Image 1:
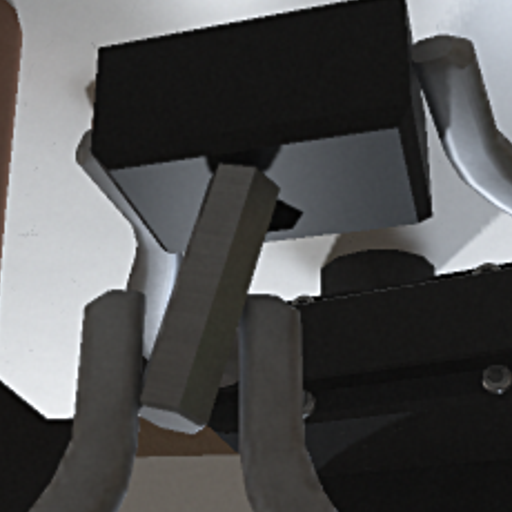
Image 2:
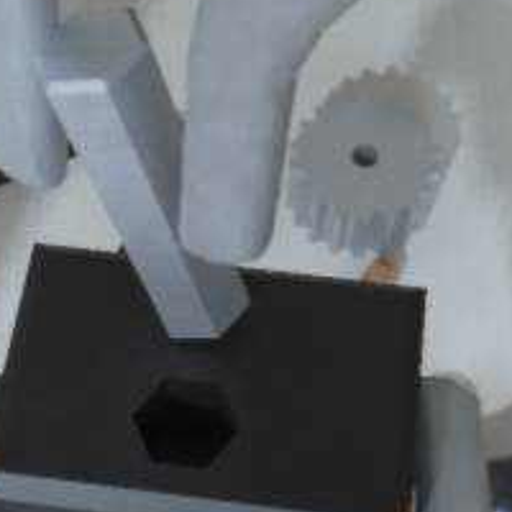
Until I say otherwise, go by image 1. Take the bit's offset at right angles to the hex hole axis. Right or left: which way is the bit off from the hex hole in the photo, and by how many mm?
Left, 3 mm
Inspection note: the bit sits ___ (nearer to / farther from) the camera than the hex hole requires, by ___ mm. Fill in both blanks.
Nearer to, 11 mm
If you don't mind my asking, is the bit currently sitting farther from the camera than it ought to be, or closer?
closer
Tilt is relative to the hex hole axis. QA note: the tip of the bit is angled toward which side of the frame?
Right
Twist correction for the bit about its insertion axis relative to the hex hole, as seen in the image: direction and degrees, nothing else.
counterclockwise 2°
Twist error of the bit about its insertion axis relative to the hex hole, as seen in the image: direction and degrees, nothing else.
clockwise 2°
